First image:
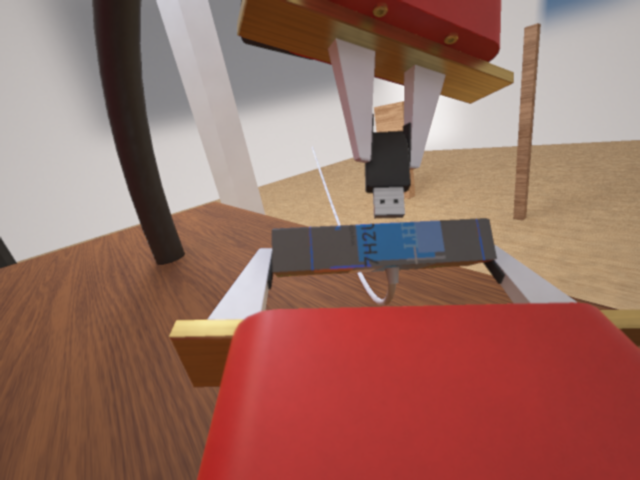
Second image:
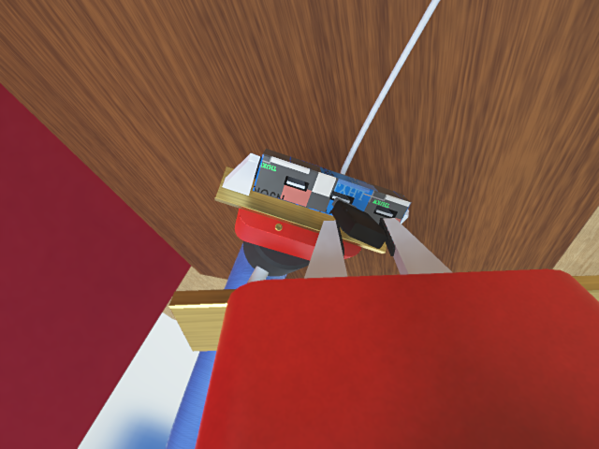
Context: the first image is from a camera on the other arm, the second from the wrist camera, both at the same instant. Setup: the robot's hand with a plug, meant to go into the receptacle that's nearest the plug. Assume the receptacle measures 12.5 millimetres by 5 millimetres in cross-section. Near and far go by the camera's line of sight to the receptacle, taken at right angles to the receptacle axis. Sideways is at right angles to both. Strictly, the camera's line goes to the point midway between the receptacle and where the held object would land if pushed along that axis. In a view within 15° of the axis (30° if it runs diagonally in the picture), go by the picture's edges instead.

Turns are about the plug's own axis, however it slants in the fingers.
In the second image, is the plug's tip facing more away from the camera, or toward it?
away
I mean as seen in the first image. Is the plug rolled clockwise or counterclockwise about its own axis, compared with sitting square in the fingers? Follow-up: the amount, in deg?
29.0° counterclockwise
